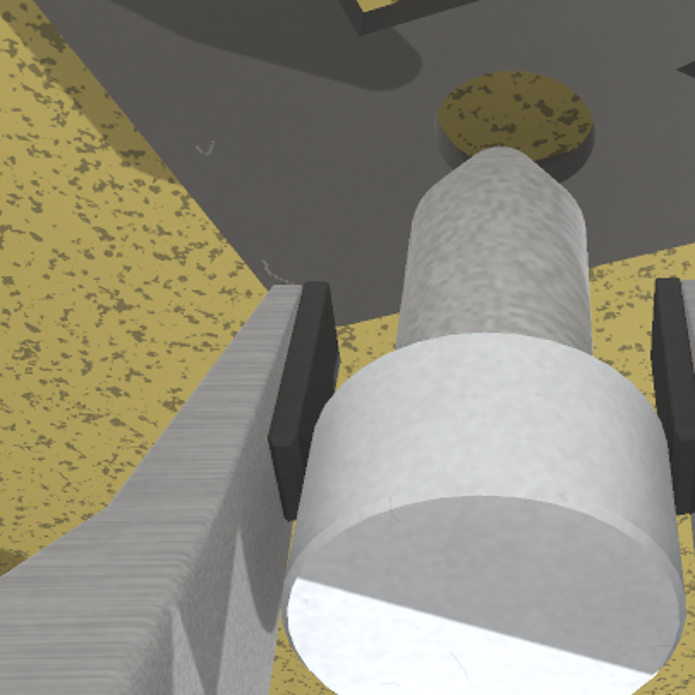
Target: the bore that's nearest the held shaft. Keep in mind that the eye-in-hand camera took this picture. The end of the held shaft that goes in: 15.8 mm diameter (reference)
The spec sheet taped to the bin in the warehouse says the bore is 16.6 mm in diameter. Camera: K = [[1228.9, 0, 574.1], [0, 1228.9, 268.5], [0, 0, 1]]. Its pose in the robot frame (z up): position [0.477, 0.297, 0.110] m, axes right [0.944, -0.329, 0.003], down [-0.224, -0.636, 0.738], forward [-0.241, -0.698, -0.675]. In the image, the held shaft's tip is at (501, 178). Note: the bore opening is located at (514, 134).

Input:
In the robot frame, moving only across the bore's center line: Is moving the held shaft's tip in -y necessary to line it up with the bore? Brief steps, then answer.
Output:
Move right ≈ 1.2 mm, along [0.92, -0.40, 0.00]
Move away from the camera ≈ 2.0 mm, along [-0.40, -0.92, 0.00]
y: 1.2 × -0.4 + 2.0 × -0.92 = -2.3 mm
So: Yes

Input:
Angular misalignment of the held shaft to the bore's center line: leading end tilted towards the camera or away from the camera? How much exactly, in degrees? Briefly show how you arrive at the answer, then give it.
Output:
If it were straight, the held shaft would be seen about 43° from end-on
It's seen about 34° from end-on
Its tail end leans 43 - 34 = 9° towards the camera, so its leading end points away from the camera
So: 9° away

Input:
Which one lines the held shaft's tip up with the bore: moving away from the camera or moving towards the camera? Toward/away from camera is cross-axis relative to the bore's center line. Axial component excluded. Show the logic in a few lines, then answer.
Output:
Leading end at (501, 178), bore at (514, 134)
Gap along the axis ≈ 8.7 mm
Pushed straight in, it lands at (504, 119)
Its miss has a component of 15.1 px towards the camera
Scale that way ≈ 7.43 px/mm
Offset = 15.1 / 7.43 = 2.0 mm
So: Away

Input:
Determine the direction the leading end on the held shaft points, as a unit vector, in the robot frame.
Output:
[-0.08, -0.15, -0.99]

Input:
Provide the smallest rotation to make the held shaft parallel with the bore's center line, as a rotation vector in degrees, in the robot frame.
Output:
[9, -4, 0]

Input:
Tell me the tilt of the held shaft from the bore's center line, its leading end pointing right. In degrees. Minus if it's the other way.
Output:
-1

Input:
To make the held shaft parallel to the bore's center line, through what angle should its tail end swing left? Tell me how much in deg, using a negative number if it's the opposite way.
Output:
1
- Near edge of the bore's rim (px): (518, 71)
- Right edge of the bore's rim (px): (595, 139)
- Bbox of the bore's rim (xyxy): [434, 70, 595, 192]
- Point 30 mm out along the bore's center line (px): (504, 365)
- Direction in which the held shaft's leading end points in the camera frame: [-0.03, -0.61, 0.79]
